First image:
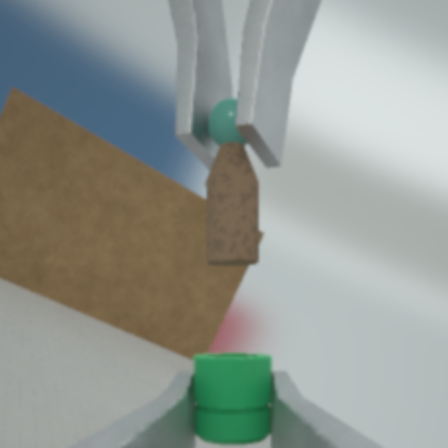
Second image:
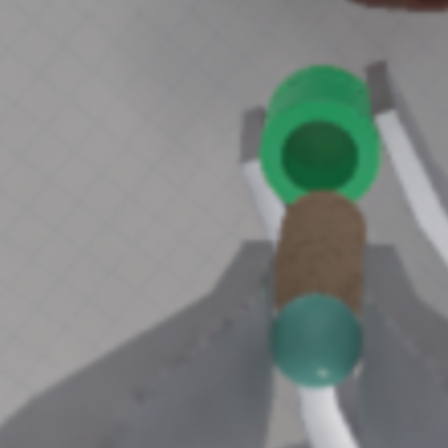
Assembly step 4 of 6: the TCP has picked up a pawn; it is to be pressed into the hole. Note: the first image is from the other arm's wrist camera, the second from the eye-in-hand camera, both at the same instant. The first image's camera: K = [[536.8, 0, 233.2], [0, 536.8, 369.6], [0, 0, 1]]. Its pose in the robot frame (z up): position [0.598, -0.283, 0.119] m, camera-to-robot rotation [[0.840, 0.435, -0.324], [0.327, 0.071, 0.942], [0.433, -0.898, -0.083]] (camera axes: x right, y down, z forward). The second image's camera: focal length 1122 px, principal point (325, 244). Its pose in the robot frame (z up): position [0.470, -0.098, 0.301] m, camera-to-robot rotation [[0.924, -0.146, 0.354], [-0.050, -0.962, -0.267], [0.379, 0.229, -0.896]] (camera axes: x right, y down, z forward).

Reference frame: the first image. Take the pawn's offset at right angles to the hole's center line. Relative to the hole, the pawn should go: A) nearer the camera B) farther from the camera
B

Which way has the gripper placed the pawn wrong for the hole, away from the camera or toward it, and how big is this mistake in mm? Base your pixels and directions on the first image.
Toward the camera, 3.4 mm.
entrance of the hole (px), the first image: (232, 355)
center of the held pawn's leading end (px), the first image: (232, 263)
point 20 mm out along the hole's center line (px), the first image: (232, 285)
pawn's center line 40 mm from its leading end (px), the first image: (231, 113)
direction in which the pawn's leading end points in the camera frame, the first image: [0.00, 1.00, 0.10]
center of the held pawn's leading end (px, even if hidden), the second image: (323, 229)
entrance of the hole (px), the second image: (319, 157)
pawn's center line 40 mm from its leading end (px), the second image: (315, 352)
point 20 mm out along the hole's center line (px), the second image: (316, 199)
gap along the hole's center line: 25.7 mm
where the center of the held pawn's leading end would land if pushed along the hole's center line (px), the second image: (326, 173)
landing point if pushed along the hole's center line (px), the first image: (232, 356)
